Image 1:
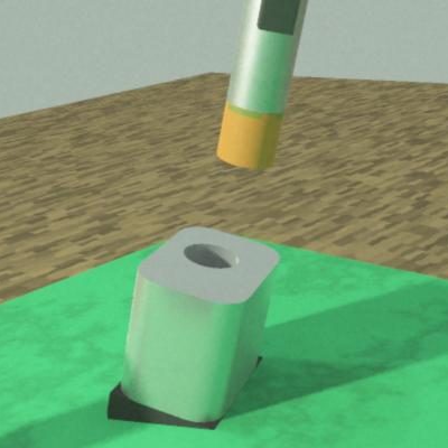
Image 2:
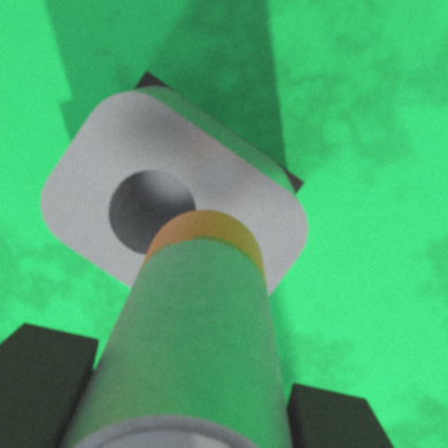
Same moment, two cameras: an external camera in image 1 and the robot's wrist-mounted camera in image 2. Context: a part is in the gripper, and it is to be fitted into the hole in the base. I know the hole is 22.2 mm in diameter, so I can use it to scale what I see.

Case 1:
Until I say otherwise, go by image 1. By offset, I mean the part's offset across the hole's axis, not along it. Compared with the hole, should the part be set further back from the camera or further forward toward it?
Further back

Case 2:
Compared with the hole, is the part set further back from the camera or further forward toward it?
Further forward

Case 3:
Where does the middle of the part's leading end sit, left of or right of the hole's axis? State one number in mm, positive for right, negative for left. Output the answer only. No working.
6

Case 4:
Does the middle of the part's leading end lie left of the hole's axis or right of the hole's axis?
Right

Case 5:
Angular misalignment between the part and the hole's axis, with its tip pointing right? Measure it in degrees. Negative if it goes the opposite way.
0

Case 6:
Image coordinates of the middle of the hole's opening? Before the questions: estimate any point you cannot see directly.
(211, 255)

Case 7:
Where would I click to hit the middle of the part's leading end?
(245, 159)

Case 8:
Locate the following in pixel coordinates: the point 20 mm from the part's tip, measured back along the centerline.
(255, 105)

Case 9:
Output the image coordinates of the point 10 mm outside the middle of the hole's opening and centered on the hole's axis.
(215, 232)

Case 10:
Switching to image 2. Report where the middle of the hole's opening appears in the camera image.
(152, 213)

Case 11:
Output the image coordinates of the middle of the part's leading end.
(205, 265)

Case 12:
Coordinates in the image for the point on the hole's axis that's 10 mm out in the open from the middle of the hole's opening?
(147, 222)

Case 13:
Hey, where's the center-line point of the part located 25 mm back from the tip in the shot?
(198, 318)

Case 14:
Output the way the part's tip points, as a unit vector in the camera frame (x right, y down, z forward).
[0.00, -0.16, 0.99]

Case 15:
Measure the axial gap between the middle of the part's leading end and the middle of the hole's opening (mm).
46

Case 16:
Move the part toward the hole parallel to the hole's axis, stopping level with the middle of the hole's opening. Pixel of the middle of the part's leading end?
(212, 210)

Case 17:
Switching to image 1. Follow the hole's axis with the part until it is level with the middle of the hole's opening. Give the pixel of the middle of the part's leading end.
(223, 273)
